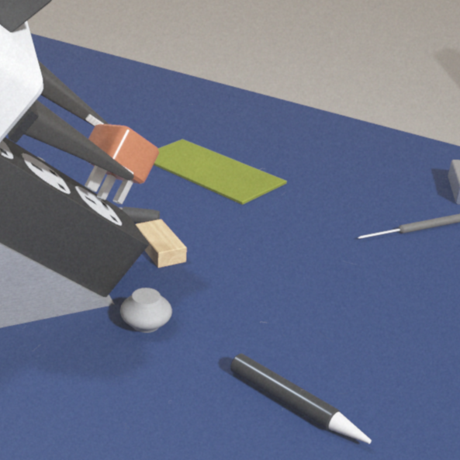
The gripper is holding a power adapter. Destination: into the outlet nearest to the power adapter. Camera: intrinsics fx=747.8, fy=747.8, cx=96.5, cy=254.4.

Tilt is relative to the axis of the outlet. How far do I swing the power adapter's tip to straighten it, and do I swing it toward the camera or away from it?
18°, away from the camera
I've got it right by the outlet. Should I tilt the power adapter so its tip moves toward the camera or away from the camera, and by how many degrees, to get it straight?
Tip away from the camera, 18°
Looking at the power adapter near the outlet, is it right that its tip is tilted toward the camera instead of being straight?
Yes
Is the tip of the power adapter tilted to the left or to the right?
The tip is tilted to the right.
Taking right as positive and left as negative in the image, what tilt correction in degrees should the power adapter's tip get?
-10°
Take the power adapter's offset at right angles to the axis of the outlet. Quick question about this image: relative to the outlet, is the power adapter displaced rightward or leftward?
It's displaced leftward.
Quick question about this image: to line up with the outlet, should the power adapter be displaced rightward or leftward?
It should be displaced rightward.
